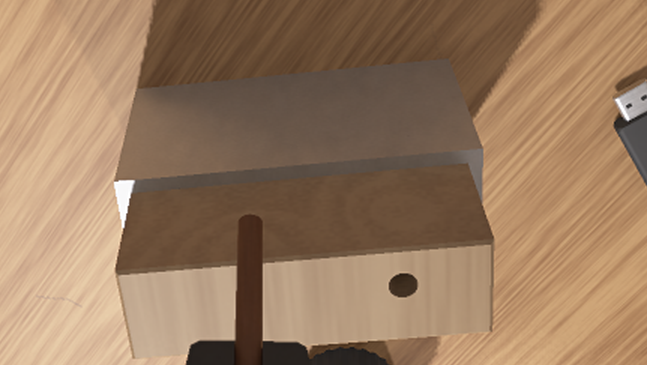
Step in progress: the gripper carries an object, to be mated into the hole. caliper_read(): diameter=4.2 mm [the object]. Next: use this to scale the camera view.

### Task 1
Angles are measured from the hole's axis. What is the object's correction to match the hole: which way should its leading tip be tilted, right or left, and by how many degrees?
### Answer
Left, 2 degrees

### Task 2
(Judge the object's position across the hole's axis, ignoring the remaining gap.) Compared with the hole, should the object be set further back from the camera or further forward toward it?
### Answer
Further back

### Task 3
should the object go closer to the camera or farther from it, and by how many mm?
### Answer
farther from the camera, 17.4 mm

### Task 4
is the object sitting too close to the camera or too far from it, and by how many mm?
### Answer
too close to the camera, 17.4 mm

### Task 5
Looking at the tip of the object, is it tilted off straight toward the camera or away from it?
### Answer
Toward

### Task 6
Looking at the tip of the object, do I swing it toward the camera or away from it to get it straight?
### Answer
Away

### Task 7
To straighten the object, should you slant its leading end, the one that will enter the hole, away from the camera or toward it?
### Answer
away

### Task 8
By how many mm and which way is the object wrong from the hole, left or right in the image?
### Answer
25.0 mm left

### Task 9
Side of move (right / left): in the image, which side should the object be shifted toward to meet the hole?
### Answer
Right

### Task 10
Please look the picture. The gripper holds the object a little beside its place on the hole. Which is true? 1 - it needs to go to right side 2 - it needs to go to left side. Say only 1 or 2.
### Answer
1
